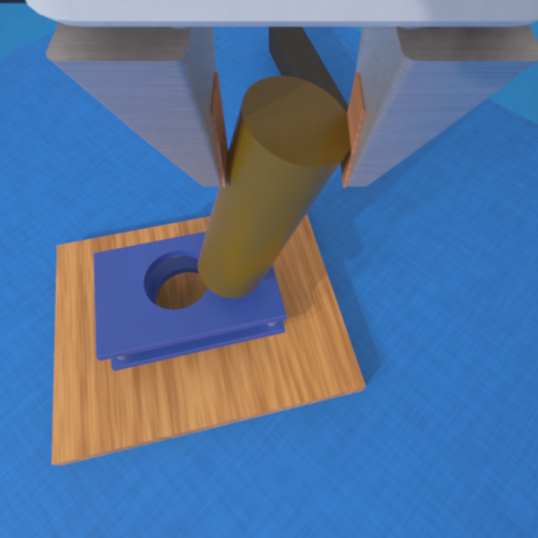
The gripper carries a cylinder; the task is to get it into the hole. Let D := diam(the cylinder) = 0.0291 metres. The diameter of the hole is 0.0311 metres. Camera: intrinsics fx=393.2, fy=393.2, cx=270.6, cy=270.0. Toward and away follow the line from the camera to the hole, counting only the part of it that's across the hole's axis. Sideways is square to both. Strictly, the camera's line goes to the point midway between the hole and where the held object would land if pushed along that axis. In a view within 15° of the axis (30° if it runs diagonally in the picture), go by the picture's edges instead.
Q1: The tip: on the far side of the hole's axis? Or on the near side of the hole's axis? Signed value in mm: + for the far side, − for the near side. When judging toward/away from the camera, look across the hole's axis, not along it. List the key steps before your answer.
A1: Tip at (230, 267), hole at (177, 278)
Gap along the axis ≈ 11.3 mm
Pushed straight in, it lands at (233, 278)
Its miss has a component of 17.1 px to the near side
Scale that way ≈ 1.88 px/mm
Offset = 17.1 / 1.88 = 9.1 mm
Final answer: -9.1
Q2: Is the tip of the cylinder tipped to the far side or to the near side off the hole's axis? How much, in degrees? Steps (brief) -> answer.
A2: Tip at (230, 267)
50 mm back along its center line: (259, 204)
If it were straight, that would be at (217, 194)
The difference has a component of 17.7 px to the near side
At about 2.45 px/mm, that's 17.7 / 2.45 = 7.2 mm
Its top leans asin(7.2 / 50) = 8° that way, so its tip points to the far side
Final answer: Far side, 8°
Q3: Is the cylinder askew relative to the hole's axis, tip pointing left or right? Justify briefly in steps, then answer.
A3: Tip at (230, 267)
50 mm back along its center line: (259, 204)
If it were straight, that would be at (217, 194)
The difference has a component of 36.6 px right
At about 3.0 px/mm, that's 36.6 / 3.0 = 12.2 mm
Its top leans asin(12.2 / 50) = 14° that way, so its tip points left
Final answer: Left
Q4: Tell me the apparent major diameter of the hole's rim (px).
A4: 68 px
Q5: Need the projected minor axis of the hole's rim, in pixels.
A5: 57 px
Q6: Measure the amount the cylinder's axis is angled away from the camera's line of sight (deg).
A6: 27°
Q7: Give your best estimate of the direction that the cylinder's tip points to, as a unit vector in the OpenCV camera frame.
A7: [-0.28, 0.41, 0.87]
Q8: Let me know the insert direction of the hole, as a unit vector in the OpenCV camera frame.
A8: [0.00, 0.47, 0.88]
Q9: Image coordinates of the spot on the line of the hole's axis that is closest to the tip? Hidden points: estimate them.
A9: (171, 267)
